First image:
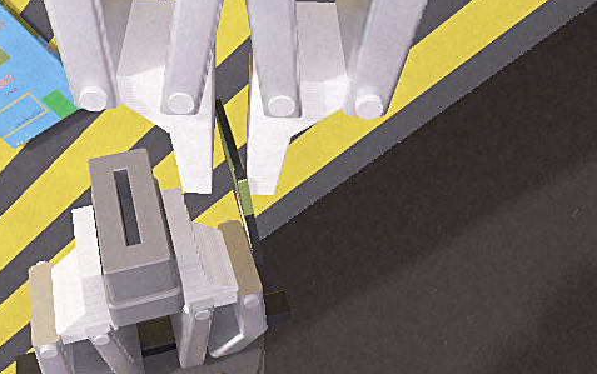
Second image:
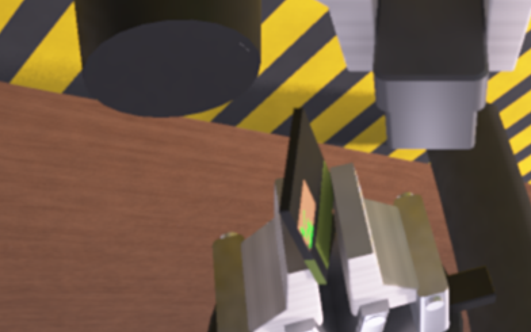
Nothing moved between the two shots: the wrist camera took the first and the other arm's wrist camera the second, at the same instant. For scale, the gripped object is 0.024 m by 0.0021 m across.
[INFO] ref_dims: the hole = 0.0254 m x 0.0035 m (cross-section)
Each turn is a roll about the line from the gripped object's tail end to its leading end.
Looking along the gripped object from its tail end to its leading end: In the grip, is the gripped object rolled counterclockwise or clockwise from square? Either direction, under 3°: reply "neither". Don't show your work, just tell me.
counterclockwise

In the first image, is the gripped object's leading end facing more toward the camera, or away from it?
away

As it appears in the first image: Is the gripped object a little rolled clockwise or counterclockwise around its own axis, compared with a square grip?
counterclockwise

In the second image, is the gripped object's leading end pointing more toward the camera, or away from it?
toward

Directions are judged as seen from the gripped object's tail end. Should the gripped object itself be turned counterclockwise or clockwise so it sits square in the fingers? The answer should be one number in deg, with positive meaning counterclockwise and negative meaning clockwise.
-15
